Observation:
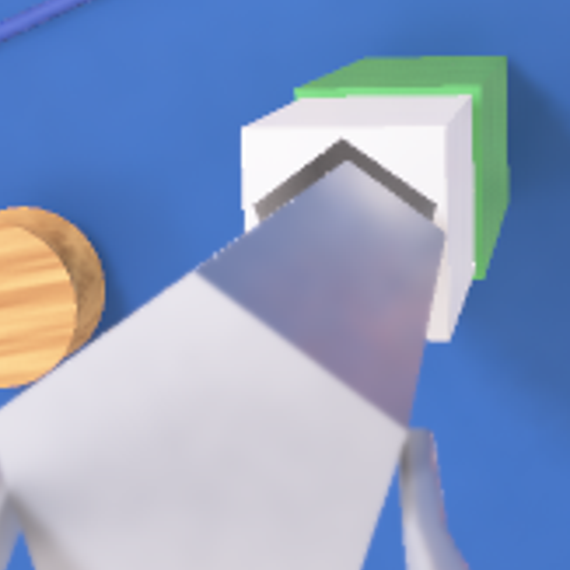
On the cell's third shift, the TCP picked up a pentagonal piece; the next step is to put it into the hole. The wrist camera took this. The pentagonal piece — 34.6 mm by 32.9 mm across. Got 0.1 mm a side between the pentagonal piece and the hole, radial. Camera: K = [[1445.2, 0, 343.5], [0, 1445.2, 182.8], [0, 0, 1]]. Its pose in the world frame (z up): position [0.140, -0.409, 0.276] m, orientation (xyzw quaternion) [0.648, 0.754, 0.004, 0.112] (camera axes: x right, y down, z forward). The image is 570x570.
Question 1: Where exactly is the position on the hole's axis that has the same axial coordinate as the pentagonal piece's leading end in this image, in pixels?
(328, 252)

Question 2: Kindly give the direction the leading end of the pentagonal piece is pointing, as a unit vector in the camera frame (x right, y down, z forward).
[0.09, -0.08, 0.99]

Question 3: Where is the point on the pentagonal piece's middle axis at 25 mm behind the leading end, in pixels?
(332, 285)

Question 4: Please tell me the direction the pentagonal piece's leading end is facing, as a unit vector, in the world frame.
[0.08, -0.06, -0.99]

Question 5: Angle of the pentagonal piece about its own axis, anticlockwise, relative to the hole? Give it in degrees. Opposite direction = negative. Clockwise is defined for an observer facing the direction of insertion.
-1

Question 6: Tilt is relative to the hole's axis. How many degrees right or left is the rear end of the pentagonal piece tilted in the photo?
4° right.

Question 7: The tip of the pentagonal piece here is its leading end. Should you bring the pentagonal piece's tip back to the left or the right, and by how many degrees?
The right, 4°

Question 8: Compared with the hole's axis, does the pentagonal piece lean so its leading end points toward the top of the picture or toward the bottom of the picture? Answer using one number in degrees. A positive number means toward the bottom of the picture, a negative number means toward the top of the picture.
+4

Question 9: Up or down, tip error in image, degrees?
Down 4°

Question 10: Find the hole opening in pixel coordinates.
(344, 234)

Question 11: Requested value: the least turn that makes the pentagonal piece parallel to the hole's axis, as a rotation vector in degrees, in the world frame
[3, 5, 0]

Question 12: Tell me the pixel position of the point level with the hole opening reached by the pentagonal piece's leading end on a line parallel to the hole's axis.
(361, 244)

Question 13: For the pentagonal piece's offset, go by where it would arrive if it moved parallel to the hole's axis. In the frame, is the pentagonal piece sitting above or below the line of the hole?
Below

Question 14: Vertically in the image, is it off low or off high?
Low

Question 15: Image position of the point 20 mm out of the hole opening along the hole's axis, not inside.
(326, 256)

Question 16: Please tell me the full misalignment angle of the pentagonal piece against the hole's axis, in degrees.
6
